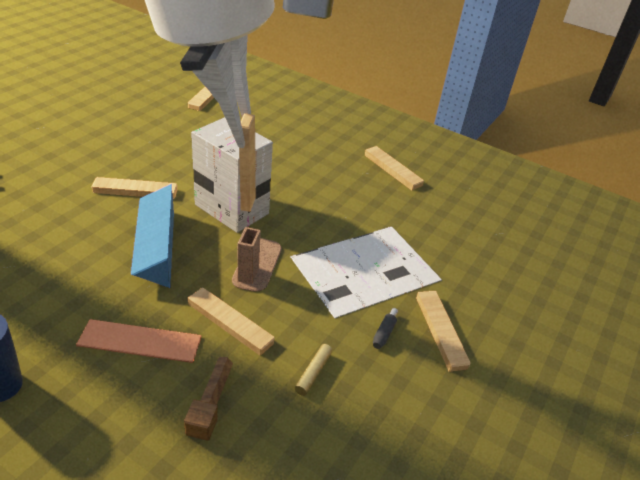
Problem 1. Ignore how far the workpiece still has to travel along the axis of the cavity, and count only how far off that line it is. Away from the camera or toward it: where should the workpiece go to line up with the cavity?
Away from it
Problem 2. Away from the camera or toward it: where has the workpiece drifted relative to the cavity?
Toward it
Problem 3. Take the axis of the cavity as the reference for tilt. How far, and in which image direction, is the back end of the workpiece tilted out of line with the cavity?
2° to the left
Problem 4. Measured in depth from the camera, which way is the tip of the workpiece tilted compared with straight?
Away from the camera
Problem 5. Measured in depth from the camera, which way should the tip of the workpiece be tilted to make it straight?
Toward the camera
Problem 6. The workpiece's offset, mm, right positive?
-1.6 mm
